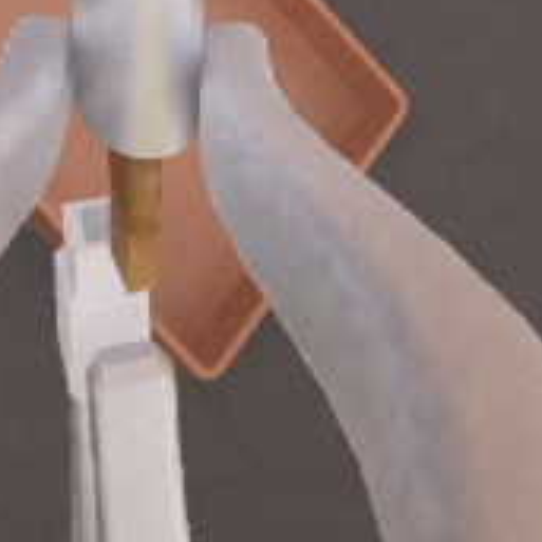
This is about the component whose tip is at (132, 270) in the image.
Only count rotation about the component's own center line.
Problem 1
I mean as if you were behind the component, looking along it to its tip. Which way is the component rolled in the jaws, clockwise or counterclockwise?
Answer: counterclockwise

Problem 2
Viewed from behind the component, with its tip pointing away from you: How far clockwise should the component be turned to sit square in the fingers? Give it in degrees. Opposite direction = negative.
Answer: 21

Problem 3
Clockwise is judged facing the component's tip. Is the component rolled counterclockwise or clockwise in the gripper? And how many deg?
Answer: clockwise, 21°

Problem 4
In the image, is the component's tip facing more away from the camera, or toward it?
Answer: away
